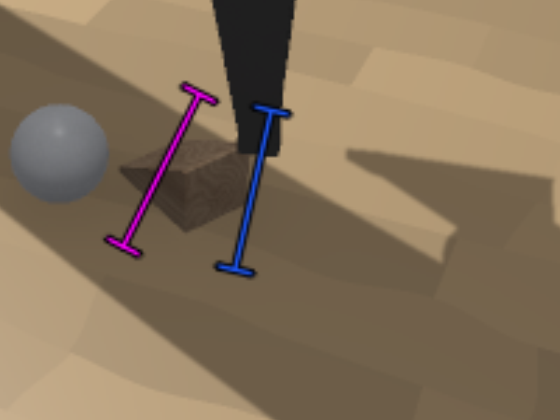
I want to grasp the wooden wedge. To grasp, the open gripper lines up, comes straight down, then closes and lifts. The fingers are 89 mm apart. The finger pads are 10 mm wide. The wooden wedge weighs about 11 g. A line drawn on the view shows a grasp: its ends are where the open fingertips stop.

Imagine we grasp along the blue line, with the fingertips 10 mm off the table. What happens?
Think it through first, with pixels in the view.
Open fingertips: (235, 269) and (271, 110)
Way in: clear.
The fingers overlap it by 17 mm from their tips.
They only catch its edge, so the first finger pushes it aside.
Answer: A finger catches its edge, and pushes it aside.
